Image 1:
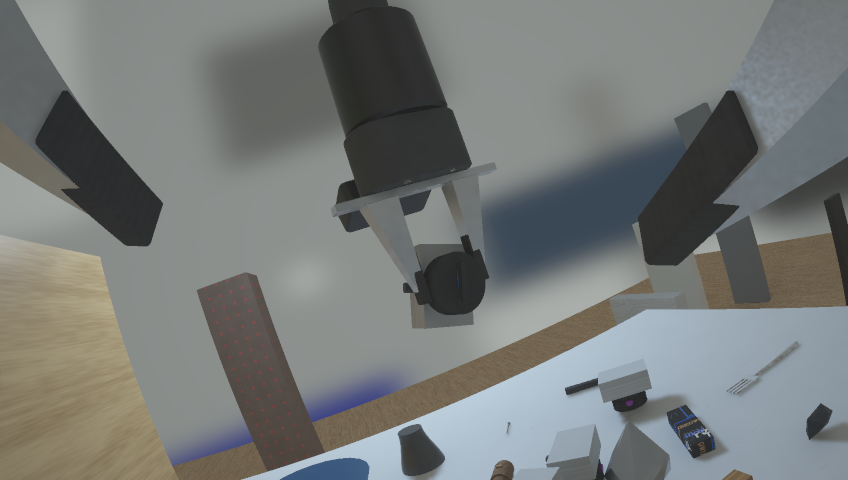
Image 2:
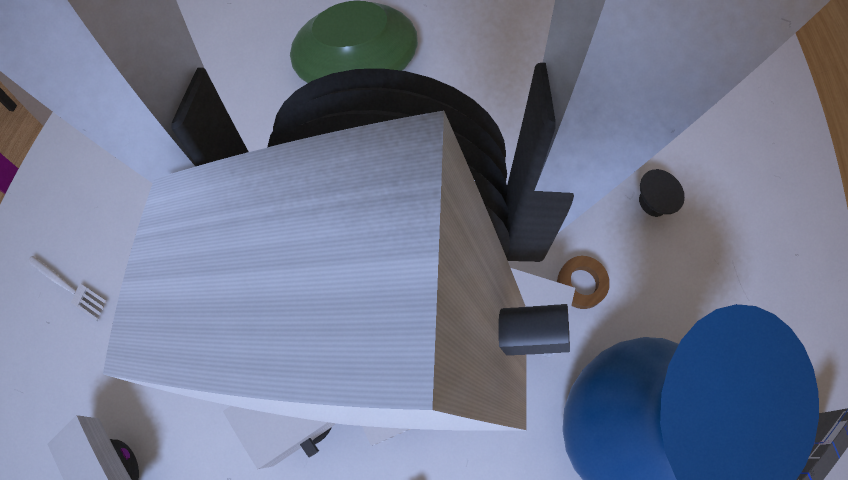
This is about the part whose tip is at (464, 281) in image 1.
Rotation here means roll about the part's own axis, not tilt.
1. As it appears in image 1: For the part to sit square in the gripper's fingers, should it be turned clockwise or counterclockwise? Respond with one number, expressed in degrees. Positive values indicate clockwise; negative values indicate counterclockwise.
-17
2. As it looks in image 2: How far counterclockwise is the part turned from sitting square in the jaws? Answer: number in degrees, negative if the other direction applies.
17
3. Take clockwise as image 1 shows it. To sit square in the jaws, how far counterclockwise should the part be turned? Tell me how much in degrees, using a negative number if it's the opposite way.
17
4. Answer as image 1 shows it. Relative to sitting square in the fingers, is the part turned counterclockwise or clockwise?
Clockwise
